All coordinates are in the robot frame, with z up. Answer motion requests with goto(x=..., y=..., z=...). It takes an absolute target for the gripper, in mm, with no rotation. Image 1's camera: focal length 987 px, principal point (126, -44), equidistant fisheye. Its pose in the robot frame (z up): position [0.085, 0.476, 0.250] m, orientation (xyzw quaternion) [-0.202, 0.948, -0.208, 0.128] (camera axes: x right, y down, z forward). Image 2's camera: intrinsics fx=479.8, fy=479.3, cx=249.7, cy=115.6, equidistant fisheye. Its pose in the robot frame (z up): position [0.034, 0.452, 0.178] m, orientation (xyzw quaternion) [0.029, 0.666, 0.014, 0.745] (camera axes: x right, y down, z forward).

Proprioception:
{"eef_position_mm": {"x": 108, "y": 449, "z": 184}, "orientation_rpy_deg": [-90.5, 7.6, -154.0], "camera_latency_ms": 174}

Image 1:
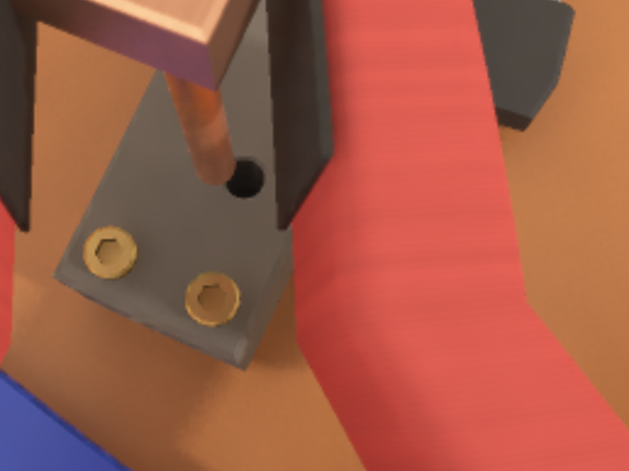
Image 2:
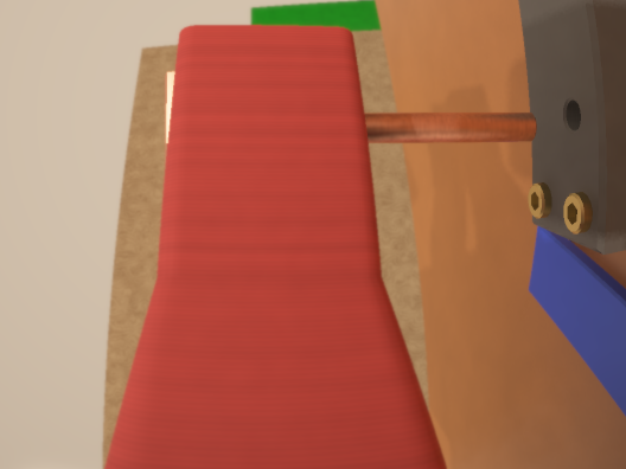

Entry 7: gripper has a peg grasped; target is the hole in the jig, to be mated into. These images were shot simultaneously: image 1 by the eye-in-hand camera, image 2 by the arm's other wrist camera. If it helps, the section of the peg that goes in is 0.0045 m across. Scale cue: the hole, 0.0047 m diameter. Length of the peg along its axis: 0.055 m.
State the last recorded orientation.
[-90.5, 7.6, -154.0]

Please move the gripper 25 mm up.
goto(x=108, y=449, z=209)
